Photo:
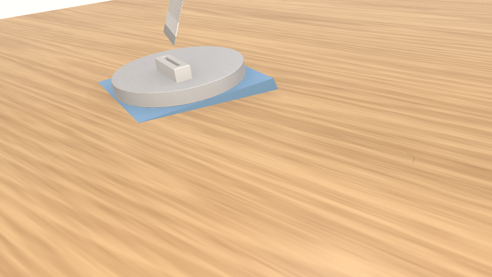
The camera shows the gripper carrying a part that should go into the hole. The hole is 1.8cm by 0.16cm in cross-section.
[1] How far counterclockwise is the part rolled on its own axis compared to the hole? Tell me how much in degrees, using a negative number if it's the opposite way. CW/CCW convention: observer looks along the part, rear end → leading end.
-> -7
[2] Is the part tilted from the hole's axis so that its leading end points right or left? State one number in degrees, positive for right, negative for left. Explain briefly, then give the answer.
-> Leading end at (168, 38)
10 mm back along its center line: (173, 16)
If it were straight, that would be at (164, 15)
The difference has a component of 8.6 px right
At about 2.34 px/mm, that's 8.6 / 2.34 = 3.7 mm
Its rear end leans asin(3.7 / 10) = 22° that way, so its leading end points left
Final answer: -22
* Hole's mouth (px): (171, 60)
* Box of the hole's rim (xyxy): [162, 56, 180, 65]
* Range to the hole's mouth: 21.1 cm
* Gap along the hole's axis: 10.8 mm
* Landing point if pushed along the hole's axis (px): (173, 61)
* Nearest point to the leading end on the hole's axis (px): (166, 37)
